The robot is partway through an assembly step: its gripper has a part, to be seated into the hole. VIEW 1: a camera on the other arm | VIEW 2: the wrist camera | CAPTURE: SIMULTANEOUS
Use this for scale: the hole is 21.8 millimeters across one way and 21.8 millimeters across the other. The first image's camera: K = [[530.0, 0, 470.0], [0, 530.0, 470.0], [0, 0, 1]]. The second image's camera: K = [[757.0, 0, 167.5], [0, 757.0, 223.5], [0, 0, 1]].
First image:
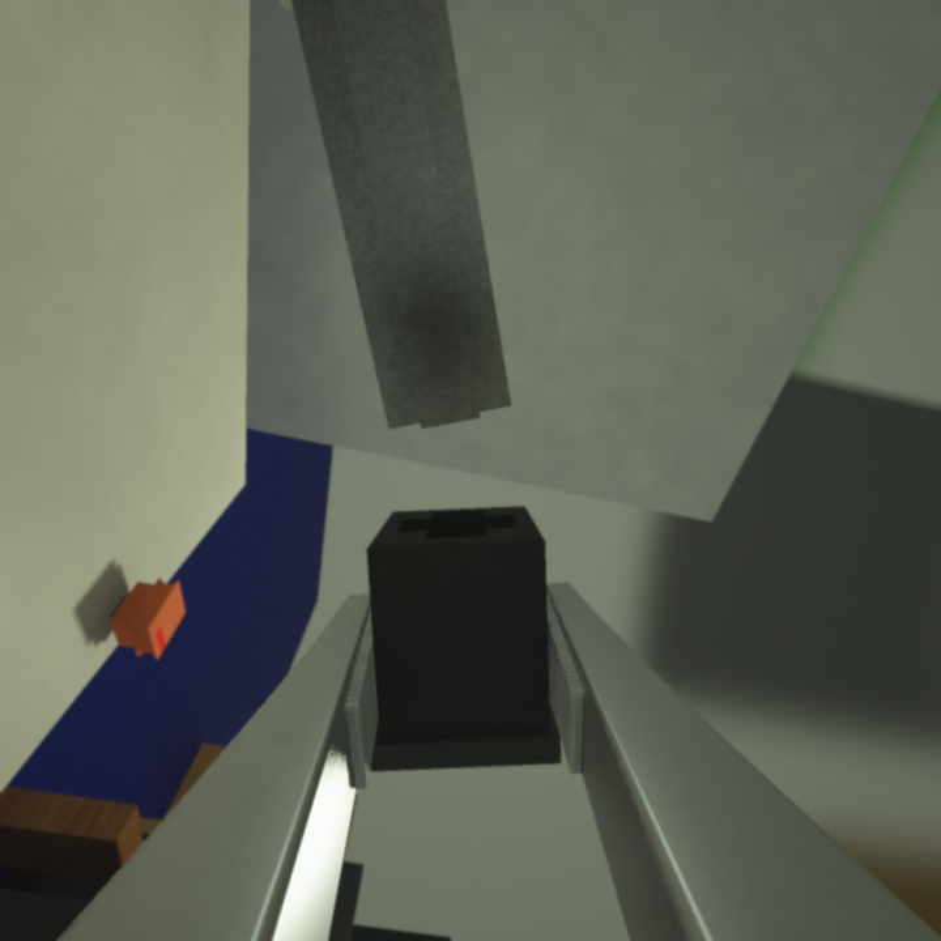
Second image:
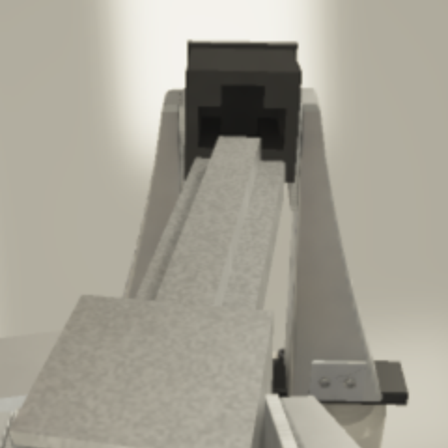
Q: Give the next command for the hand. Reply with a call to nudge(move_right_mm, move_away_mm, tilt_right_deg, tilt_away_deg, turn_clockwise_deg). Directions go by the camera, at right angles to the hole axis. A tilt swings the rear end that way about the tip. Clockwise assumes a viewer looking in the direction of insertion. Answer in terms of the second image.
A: nudge(0.8, -6.1, 9, -8, 2)
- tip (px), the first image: (449, 413)
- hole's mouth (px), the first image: (457, 523)
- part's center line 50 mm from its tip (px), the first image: (384, 77)
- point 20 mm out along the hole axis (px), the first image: (452, 415)
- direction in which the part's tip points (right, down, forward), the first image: [0.18, 0.95, 0.26]
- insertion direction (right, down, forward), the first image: [0.04, 0.99, 0.12]
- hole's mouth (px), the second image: (241, 128)
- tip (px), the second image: (239, 178)
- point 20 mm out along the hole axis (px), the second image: (242, 151)
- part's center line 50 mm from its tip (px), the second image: (200, 307)
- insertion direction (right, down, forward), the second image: [0.08, -0.38, 0.92]
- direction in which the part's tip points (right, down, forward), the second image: [0.22, -0.50, 0.84]
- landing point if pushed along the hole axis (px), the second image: (239, 151)
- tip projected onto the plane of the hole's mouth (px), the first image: (455, 530)
